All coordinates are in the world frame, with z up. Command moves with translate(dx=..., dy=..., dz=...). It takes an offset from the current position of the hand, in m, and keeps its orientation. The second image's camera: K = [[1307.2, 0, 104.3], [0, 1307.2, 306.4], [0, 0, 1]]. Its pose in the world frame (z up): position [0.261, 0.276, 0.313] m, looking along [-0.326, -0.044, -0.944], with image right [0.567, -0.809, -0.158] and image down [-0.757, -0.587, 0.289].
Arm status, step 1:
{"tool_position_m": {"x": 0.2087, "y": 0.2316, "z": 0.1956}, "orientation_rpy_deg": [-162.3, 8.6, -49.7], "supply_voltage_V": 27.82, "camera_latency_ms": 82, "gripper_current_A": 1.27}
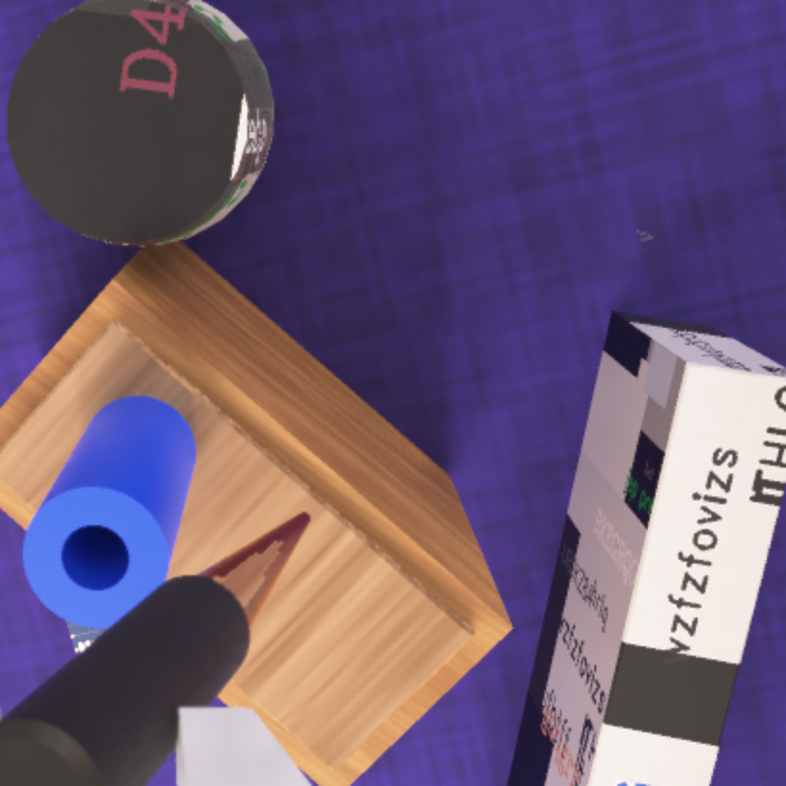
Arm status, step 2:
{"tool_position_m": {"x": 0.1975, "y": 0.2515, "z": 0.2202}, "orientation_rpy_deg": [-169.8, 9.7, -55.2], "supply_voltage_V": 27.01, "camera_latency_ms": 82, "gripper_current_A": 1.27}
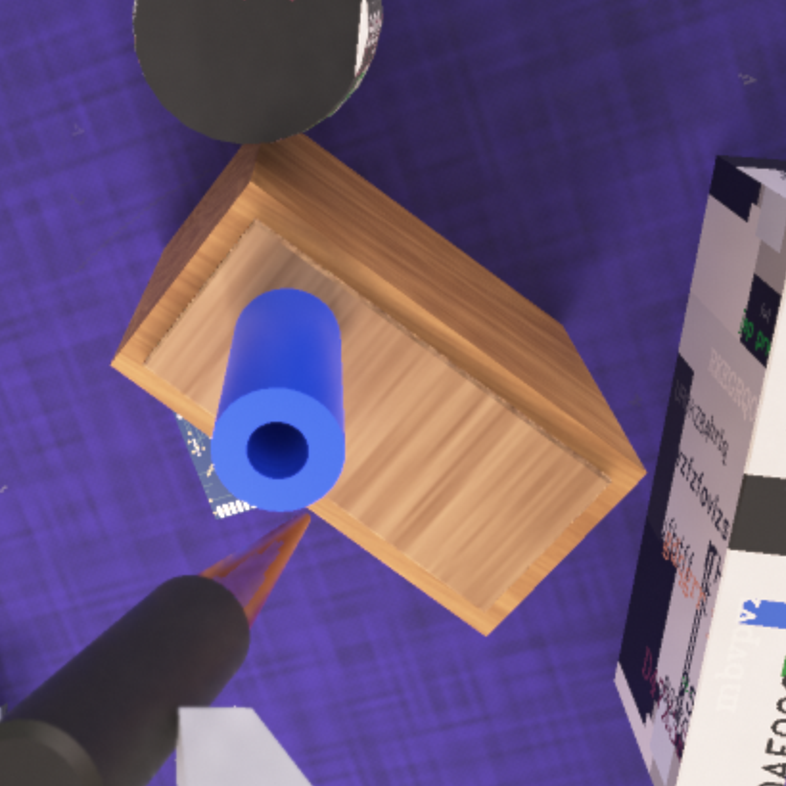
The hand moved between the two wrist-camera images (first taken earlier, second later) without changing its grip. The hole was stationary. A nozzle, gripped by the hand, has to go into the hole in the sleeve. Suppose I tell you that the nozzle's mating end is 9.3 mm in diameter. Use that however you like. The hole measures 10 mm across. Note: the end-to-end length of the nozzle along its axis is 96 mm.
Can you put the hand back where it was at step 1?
translate(dx=0.0112, dy=-0.0199, dz=-0.0246)
